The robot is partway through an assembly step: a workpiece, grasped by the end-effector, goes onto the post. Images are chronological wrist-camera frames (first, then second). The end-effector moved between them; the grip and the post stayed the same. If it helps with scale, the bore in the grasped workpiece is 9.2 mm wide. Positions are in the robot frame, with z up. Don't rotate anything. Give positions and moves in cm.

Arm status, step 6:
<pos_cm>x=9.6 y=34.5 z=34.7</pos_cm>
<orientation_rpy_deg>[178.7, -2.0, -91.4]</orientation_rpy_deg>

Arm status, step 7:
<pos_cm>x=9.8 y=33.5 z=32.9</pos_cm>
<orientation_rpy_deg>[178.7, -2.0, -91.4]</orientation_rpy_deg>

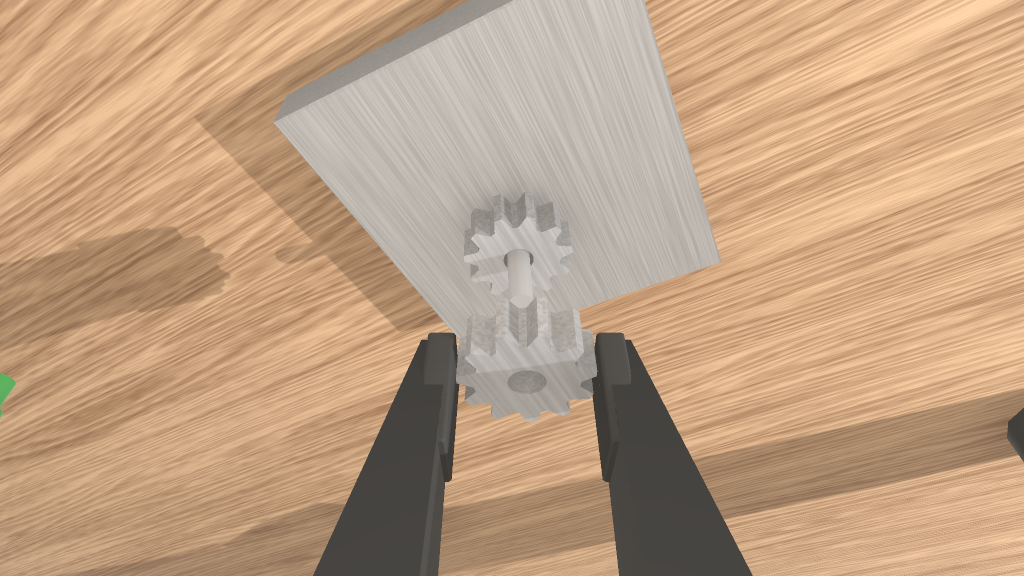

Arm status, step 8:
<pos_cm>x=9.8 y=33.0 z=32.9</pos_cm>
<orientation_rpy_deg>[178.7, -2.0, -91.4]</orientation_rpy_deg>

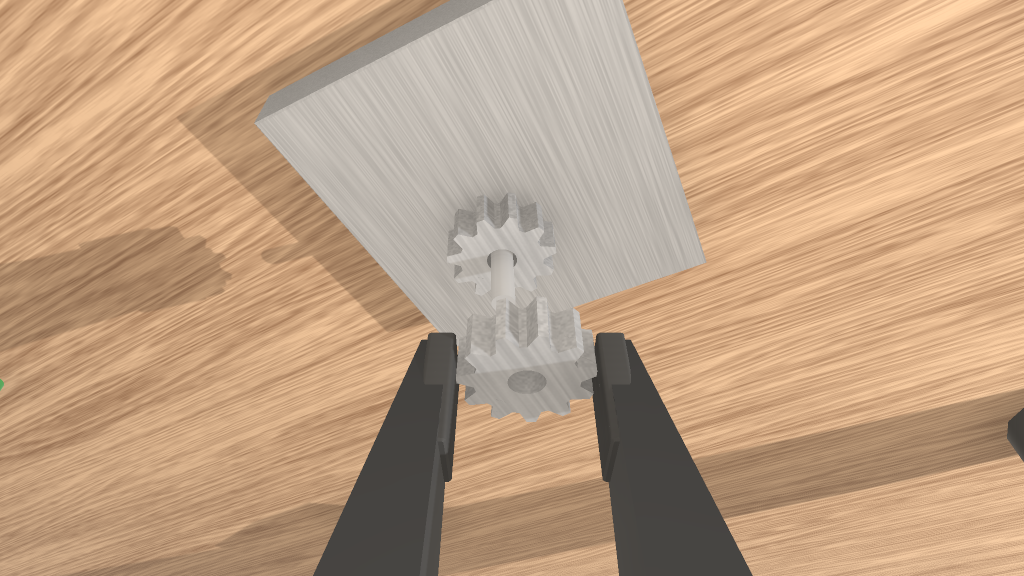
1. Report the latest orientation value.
[178.7, -2.0, -91.4]
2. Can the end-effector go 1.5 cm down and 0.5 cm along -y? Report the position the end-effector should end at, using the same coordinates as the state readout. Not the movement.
x=9.8 y=32.5 z=31.4
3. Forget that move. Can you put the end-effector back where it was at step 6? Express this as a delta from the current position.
x=-0.2 y=1.5 z=1.8
